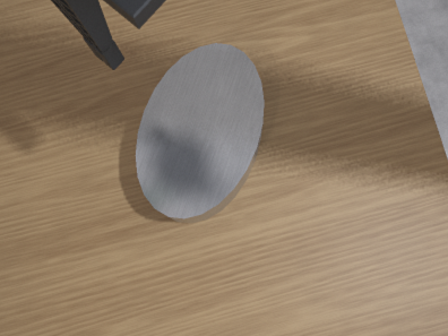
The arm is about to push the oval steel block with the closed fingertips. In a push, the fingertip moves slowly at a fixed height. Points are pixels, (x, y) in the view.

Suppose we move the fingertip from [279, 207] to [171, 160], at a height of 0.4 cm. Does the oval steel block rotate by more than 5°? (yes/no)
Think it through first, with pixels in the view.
In the view, it goes mostly left.
The center of mass is at [203, 136]. Projected to the push's height, it's at [204, 142].
The push's line passes below the center of mass.
Pushing left, below the center of mass, turns it clockwise.
Answer: yes
